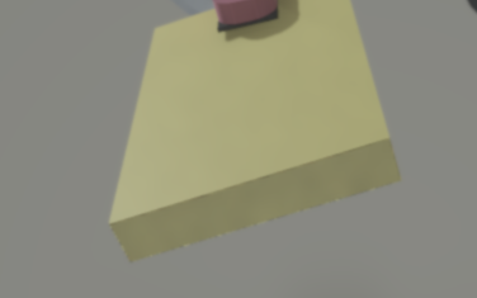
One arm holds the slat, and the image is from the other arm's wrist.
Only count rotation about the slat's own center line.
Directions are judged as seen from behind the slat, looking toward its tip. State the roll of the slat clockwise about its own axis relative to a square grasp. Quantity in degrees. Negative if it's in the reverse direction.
+5.1
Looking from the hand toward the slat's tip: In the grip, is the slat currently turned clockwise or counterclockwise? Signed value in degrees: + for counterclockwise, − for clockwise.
-5.1
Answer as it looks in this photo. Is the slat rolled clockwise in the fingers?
no
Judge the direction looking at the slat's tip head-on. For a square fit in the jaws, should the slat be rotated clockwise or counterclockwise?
clockwise
